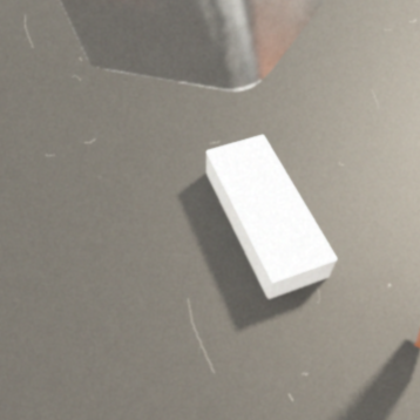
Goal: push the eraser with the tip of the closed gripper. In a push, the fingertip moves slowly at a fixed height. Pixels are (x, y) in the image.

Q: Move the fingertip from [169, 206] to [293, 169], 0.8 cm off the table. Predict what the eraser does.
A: It slides, and turns clockwise by about 50° (seen from above).

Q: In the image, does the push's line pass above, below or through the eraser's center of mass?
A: Above it

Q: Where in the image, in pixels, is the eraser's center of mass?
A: [265, 211]

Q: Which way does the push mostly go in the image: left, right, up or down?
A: right
